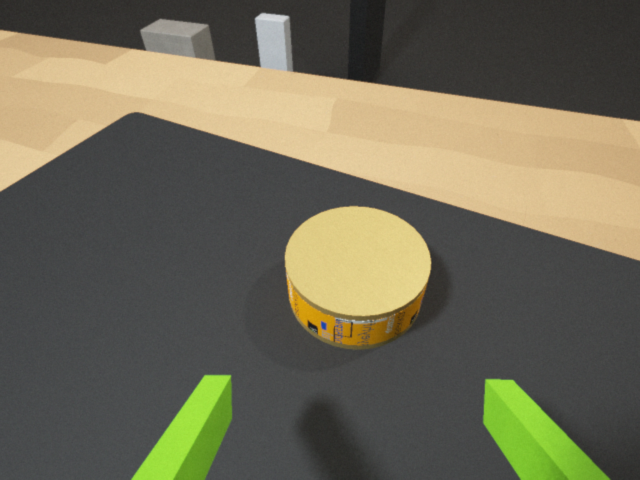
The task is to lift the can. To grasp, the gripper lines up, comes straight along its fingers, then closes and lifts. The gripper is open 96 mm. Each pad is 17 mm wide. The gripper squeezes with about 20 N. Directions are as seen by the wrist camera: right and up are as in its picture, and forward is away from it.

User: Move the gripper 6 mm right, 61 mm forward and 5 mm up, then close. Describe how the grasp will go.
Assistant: The fingers miss it, and close on air.
